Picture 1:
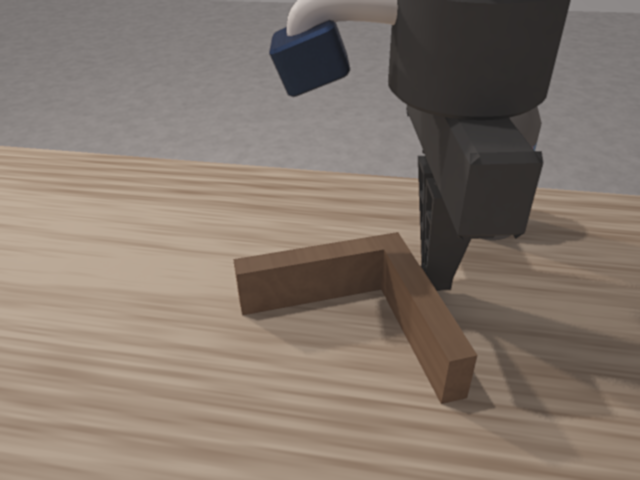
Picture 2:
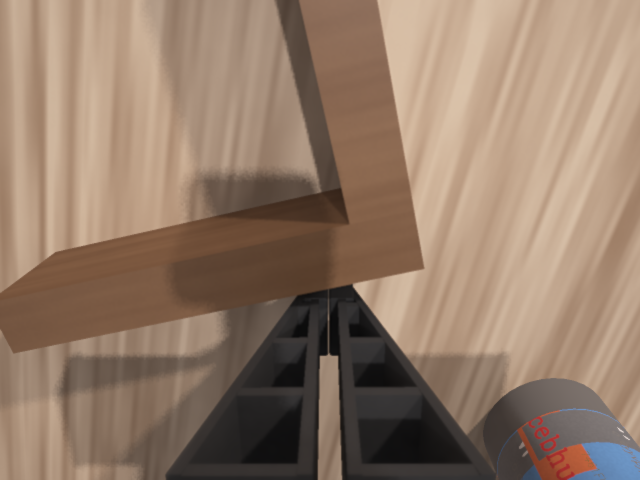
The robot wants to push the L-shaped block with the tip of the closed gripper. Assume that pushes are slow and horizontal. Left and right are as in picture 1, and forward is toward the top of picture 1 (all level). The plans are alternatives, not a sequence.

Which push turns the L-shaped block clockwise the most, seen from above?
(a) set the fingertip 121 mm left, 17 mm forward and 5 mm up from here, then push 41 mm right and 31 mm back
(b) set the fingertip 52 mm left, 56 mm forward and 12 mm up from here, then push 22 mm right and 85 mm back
(b)

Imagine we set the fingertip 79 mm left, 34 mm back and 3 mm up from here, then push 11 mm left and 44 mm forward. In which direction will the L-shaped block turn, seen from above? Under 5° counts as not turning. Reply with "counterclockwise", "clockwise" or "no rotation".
clockwise

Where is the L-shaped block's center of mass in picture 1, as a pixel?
[365, 292]

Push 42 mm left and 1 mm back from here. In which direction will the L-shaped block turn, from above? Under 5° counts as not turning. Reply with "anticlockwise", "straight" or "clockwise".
anticlockwise

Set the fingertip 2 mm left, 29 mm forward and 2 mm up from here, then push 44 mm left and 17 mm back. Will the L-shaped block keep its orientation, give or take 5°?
No.

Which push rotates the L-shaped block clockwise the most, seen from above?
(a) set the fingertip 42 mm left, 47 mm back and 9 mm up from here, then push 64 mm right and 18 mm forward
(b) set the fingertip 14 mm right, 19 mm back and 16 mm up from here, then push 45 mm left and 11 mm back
(b)
